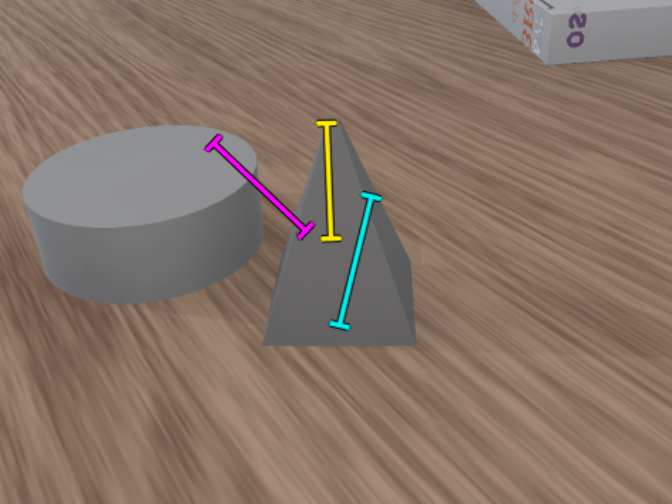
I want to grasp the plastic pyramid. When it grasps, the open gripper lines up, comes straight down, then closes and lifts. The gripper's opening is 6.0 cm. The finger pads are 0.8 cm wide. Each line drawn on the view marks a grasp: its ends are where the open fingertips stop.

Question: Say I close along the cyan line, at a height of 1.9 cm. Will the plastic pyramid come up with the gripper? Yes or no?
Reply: Yes
